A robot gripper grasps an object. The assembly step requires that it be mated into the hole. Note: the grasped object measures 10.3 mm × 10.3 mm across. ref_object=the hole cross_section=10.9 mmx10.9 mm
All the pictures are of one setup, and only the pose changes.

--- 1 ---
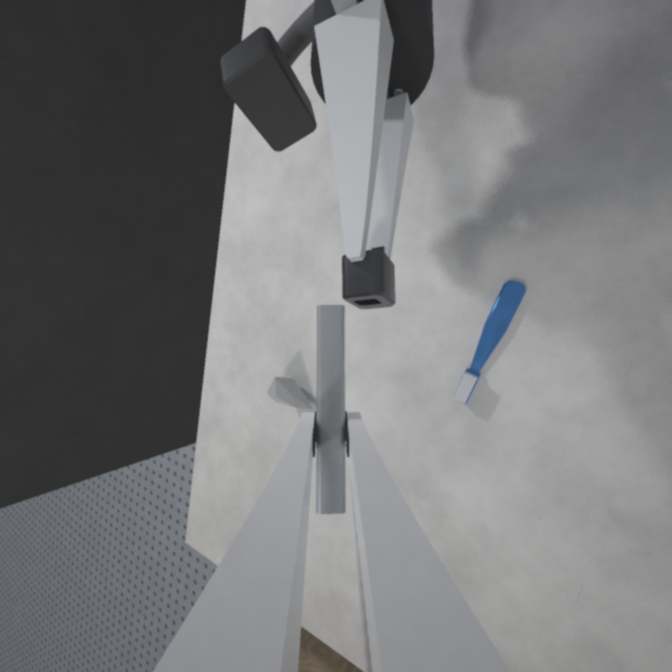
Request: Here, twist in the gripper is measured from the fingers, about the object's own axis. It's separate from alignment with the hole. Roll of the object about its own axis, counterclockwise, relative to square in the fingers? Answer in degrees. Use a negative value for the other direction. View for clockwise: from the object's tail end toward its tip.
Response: 0
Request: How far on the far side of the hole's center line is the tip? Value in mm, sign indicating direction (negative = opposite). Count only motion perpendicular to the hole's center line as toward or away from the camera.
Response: -20.0
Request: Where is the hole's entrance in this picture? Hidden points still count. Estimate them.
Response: [367, 302]
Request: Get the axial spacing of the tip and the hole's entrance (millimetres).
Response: 6.9 mm

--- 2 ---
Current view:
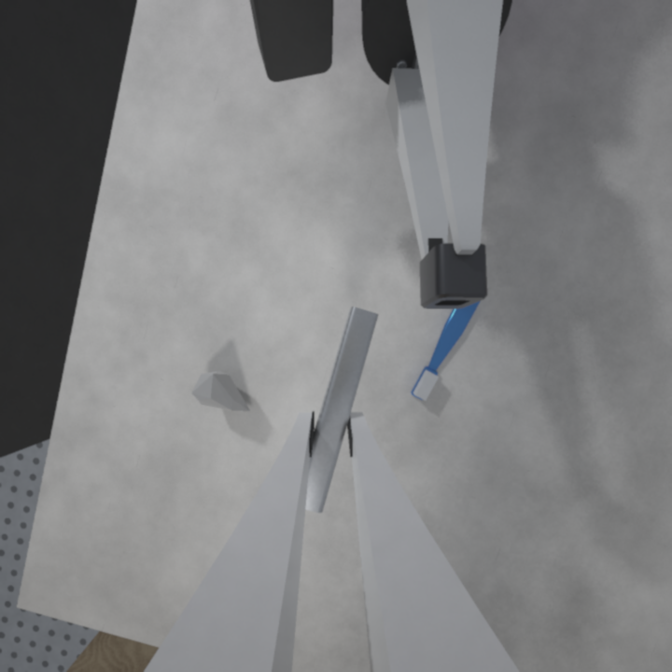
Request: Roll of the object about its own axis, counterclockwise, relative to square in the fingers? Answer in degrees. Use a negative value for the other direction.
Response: -3
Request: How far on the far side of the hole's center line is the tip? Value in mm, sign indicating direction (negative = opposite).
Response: -10.4
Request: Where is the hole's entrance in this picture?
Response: [451, 303]
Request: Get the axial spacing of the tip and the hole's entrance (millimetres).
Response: 4.0 mm

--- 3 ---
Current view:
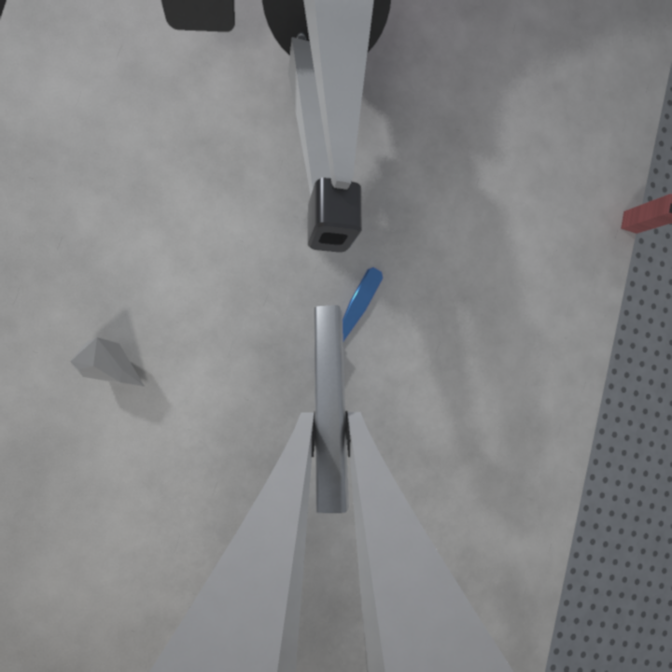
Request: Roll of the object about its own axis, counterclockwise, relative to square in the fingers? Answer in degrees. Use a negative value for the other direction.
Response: +9
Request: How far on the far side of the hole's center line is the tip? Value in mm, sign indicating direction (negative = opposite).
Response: +0.3
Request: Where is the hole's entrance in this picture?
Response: [332, 238]
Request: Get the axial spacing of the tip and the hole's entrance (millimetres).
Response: 30.0 mm

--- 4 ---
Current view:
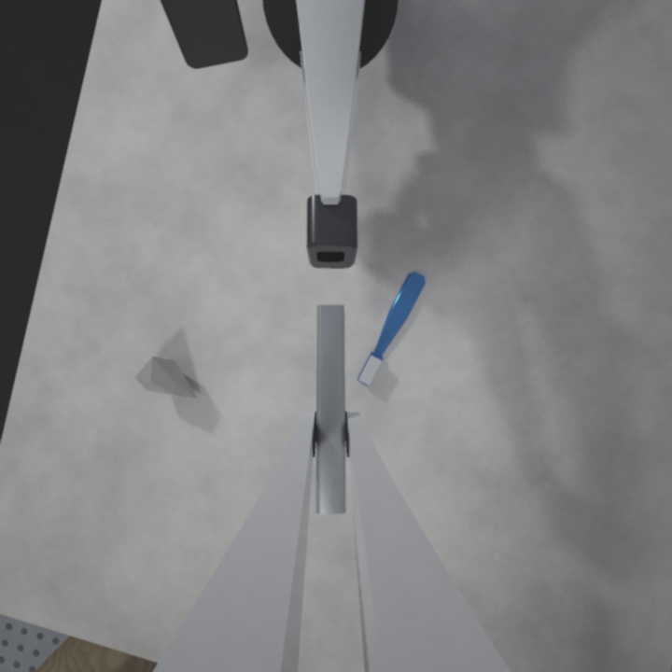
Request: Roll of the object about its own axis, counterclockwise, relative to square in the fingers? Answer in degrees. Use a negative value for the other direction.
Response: 0
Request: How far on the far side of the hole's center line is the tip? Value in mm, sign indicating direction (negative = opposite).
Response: 0.0
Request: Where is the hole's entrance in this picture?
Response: [330, 256]
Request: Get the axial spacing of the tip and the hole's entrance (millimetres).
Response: 20.3 mm

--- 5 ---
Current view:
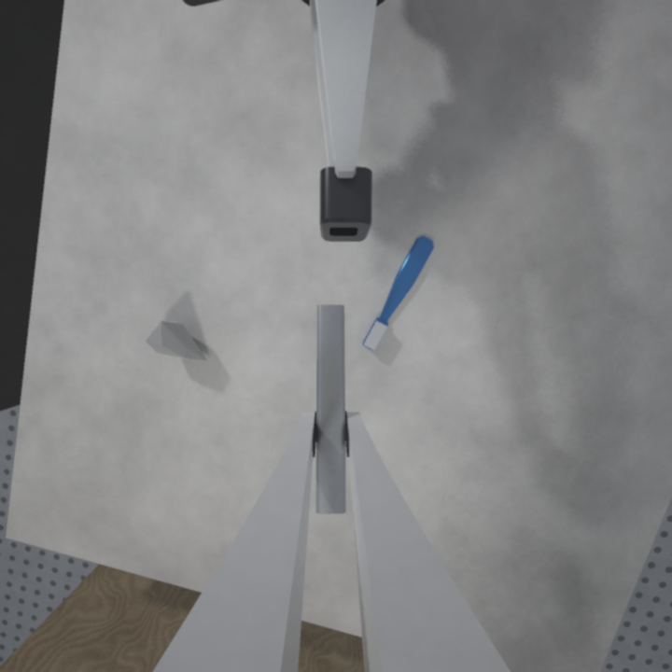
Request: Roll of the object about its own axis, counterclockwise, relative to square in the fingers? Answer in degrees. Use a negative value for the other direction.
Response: 0
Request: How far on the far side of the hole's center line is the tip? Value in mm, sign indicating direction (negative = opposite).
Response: -1.1
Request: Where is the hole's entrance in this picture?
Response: [343, 231]
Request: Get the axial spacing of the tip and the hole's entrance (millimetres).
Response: 29.4 mm

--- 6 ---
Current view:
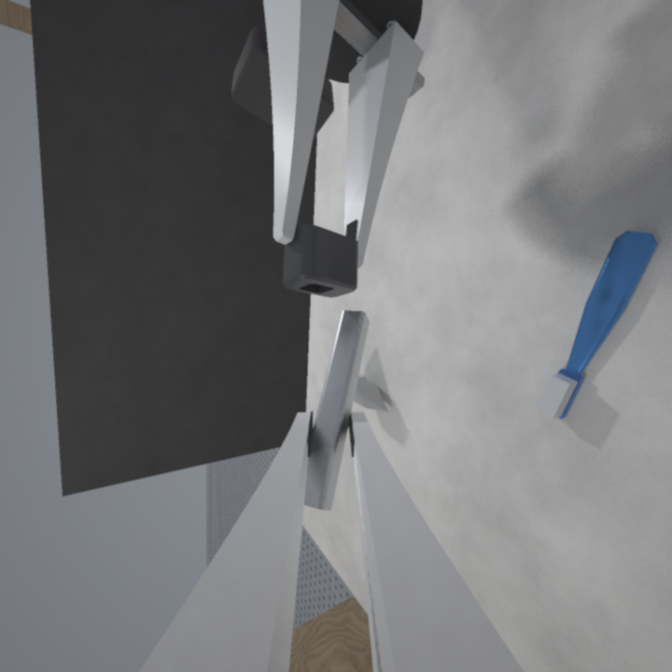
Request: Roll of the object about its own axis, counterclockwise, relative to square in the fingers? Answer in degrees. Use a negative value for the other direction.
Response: +20
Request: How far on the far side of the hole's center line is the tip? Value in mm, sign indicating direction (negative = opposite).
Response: +13.6
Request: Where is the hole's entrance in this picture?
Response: [316, 288]
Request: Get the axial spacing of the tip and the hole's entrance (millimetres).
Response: 7.8 mm

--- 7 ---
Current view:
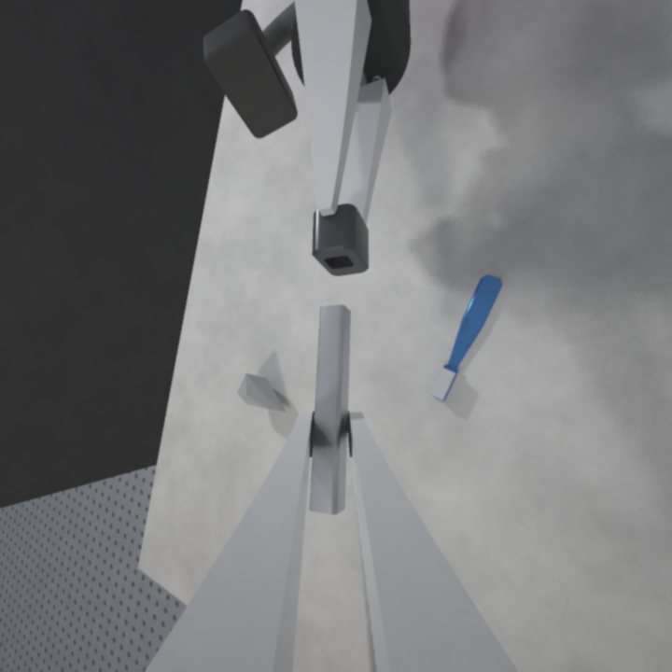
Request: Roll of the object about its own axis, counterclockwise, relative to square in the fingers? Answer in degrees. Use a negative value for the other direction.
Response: +23
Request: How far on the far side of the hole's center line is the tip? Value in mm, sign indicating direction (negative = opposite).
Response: -3.9
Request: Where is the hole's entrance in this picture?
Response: [339, 262]
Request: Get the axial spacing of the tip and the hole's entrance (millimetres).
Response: 22.0 mm

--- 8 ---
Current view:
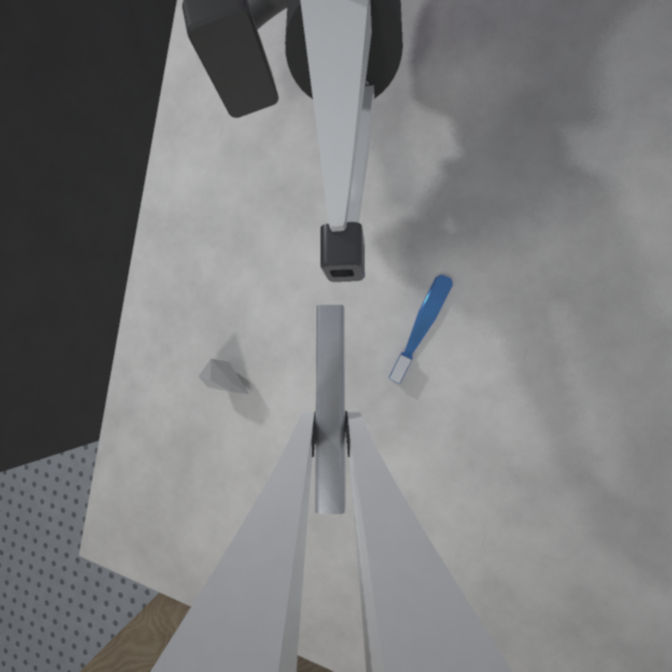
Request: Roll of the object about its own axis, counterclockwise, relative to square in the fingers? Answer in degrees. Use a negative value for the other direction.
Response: +6
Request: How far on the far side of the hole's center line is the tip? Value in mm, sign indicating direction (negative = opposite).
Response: -23.9
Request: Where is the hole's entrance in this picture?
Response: [342, 273]
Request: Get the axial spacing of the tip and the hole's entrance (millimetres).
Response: 21.8 mm
